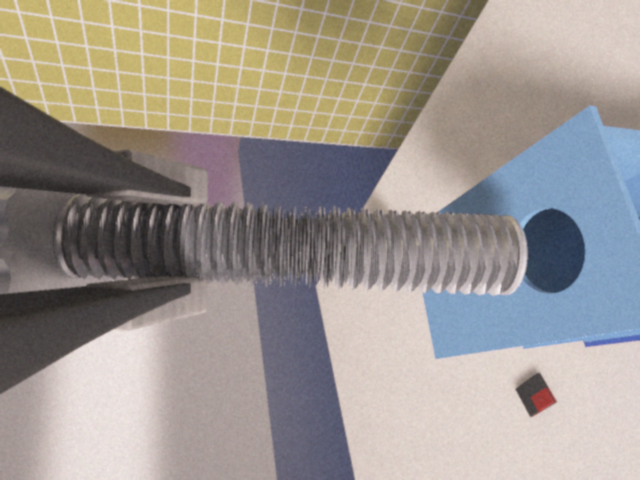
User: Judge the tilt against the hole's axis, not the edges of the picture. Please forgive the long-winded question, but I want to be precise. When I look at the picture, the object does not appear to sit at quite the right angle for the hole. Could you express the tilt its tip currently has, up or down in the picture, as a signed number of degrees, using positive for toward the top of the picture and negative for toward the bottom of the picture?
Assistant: -3°
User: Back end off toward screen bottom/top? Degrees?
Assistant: Toward screen top, 3°
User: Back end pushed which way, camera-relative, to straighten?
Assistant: Toward the camera.
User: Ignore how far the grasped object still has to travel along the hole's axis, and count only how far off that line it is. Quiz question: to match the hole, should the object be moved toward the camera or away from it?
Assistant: Toward it
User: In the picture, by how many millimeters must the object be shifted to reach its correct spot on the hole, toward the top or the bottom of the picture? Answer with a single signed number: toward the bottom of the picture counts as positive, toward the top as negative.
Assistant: -1.0 mm
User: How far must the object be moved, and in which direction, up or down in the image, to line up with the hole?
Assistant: 1.0 mm up
